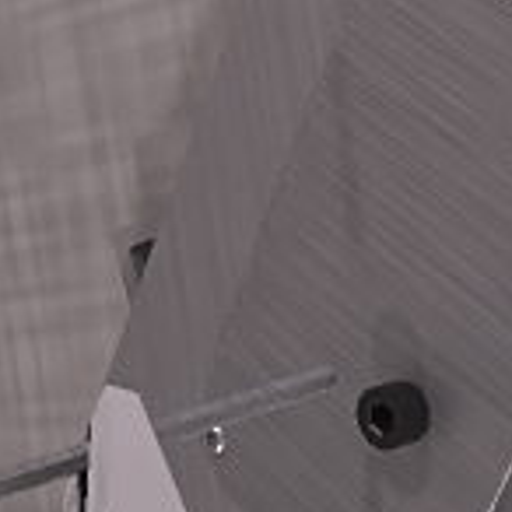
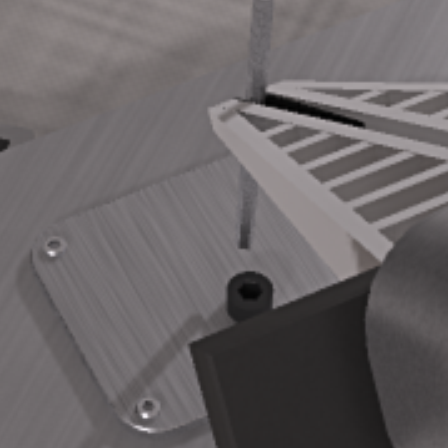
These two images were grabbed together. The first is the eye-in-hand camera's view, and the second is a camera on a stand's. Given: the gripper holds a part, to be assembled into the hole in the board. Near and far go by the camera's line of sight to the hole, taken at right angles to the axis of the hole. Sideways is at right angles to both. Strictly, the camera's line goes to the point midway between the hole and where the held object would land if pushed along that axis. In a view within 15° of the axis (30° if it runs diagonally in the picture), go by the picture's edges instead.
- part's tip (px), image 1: (328, 377)
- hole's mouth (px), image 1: (380, 418)
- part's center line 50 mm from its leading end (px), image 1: (53, 467)
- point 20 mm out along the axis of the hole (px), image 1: (278, 449)
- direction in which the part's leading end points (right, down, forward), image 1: [0.71, -0.07, 0.70]
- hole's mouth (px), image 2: (250, 290)
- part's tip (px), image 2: (243, 243)
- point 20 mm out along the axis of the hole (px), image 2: (252, 226)
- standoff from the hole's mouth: 4.3 mm
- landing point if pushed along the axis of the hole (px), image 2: (243, 256)
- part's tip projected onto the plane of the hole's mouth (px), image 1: (349, 371)

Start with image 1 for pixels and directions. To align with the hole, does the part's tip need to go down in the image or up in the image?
down

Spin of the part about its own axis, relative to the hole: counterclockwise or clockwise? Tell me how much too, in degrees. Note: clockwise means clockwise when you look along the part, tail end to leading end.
Hard to tell from this view: probably between 17° clockwise and 15° counterclockwise. A closer look or another angle would help.

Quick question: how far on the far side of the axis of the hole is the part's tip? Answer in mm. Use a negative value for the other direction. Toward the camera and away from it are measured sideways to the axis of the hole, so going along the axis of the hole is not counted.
+3.0

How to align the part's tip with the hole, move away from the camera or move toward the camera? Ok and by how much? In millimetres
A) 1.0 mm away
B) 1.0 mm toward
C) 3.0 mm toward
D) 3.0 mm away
C

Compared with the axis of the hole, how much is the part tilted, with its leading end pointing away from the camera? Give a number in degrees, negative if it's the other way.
+2

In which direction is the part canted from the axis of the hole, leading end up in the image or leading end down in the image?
up

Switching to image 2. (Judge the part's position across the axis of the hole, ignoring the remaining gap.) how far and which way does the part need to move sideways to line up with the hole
1.5 mm right
